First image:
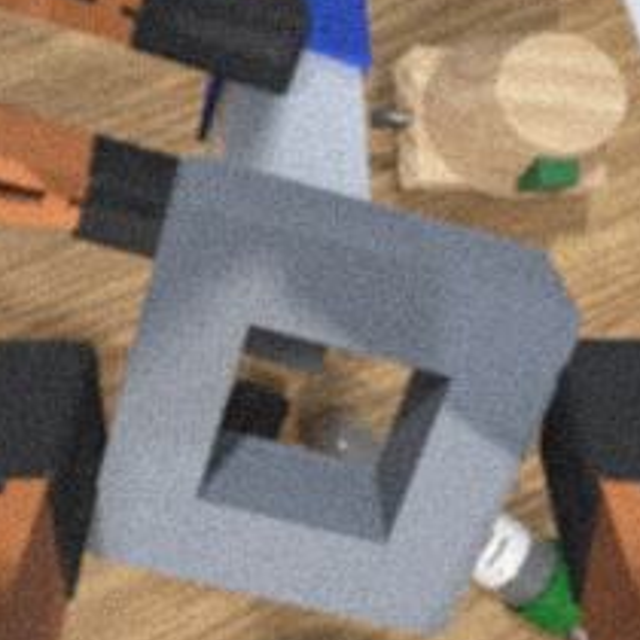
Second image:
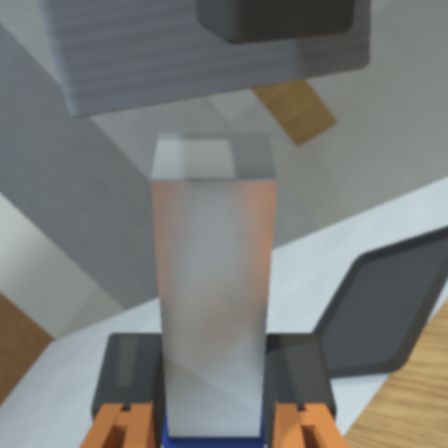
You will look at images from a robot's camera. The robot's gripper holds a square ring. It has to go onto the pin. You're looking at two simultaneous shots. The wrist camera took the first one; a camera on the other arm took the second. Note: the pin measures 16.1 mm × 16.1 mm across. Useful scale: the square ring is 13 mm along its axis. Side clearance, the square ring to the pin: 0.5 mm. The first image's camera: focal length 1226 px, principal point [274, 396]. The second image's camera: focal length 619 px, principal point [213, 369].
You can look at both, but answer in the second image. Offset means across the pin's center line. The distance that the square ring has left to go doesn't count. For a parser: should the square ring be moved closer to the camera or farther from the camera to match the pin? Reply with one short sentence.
It should be moved closer to the camera.
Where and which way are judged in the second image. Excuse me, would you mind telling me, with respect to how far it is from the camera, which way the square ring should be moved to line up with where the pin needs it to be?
Nearer the camera
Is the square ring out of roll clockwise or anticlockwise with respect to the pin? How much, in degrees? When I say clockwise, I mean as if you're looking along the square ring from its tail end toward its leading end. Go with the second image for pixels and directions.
3° anticlockwise
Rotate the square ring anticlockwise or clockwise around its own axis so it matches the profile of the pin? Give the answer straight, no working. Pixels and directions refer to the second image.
Clockwise
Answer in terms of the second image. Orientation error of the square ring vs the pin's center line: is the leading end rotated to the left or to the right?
Right
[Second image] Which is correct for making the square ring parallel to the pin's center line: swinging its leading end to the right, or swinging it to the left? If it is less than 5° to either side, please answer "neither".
Left
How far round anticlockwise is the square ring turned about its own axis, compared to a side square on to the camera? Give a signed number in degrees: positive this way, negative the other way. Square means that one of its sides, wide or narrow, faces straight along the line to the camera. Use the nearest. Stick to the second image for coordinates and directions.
1
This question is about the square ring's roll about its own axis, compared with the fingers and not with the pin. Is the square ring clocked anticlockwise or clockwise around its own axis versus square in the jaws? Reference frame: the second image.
Clockwise
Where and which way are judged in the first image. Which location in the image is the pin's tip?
[268, 291]
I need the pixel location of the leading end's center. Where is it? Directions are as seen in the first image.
[316, 369]
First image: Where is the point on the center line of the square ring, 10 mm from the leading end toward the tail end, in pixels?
[319, 421]
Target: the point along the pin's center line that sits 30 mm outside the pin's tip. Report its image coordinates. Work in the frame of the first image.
[254, 483]
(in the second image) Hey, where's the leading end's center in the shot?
[210, 51]
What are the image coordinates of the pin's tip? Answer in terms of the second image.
[213, 155]
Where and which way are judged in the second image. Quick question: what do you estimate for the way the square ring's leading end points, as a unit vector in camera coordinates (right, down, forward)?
[0.14, 0.73, 0.67]
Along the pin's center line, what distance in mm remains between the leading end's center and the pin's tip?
11.8 mm
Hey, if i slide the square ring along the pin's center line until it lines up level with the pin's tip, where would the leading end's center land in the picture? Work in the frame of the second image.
[210, 141]
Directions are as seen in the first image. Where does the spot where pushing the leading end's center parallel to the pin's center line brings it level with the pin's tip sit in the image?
[316, 302]
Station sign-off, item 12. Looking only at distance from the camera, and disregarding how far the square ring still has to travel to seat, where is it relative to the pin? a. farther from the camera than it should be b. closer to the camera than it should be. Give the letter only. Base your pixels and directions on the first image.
a
